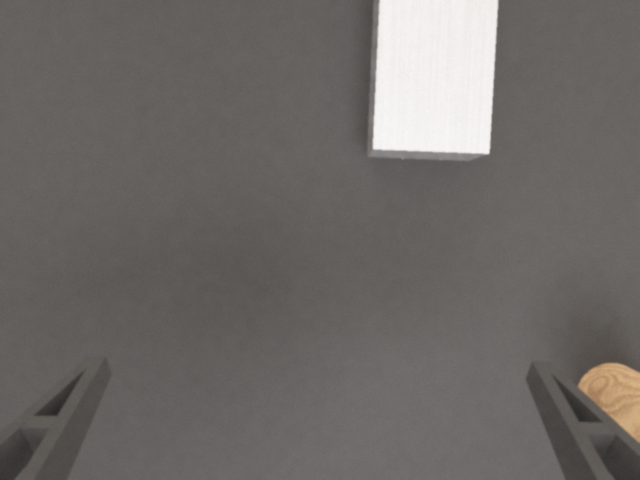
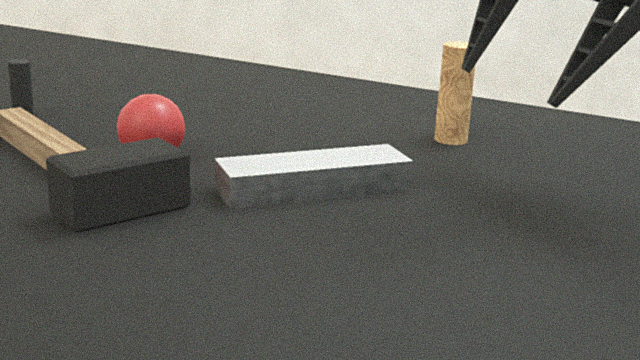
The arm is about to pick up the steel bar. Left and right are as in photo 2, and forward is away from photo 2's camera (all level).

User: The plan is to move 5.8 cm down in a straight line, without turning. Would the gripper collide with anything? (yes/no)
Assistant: no
